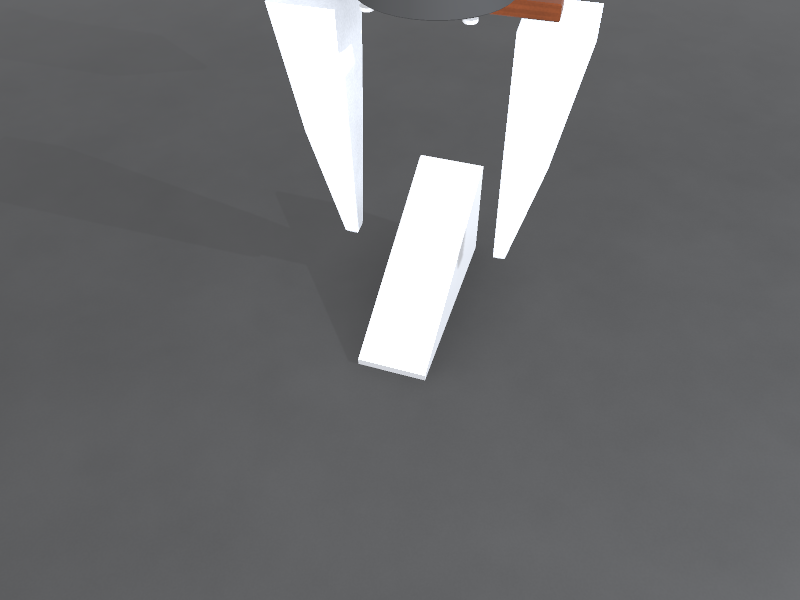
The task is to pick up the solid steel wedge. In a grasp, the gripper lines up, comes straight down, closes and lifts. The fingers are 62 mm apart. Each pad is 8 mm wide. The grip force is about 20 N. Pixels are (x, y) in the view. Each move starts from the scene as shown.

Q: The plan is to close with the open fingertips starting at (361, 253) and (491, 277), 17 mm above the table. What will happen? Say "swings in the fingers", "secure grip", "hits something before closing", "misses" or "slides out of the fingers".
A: secure grip

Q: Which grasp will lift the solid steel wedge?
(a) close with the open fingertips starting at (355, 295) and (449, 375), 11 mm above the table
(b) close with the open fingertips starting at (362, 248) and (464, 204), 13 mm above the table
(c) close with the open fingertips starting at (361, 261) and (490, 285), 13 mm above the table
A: (c)

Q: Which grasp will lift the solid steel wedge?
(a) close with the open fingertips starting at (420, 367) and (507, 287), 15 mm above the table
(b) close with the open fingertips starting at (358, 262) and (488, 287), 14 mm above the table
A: (b)

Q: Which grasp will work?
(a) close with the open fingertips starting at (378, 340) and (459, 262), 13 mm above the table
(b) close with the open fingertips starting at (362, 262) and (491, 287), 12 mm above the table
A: (b)

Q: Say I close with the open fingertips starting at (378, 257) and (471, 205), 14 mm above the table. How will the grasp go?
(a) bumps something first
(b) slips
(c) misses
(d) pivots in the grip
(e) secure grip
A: b

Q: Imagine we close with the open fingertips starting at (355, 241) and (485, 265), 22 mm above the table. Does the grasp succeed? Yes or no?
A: Yes
